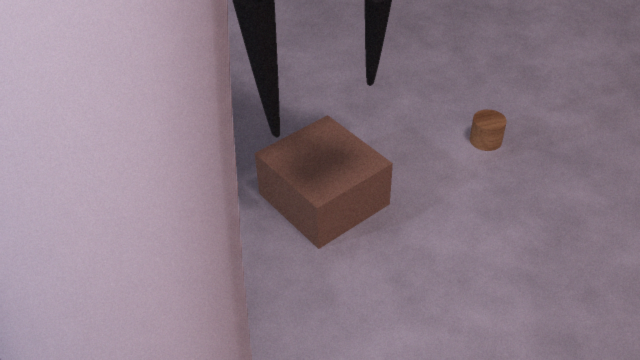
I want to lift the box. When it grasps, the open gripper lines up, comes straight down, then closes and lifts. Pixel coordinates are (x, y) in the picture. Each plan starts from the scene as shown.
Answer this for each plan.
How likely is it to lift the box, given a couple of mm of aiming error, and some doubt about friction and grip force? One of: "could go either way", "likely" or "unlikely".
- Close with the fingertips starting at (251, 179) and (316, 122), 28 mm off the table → unlikely
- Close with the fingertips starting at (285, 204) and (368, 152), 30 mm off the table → likely
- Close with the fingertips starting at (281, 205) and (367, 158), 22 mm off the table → likely
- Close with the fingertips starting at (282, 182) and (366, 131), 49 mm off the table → unlikely
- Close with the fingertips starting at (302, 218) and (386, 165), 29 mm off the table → likely
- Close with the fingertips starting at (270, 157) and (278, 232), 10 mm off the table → unlikely
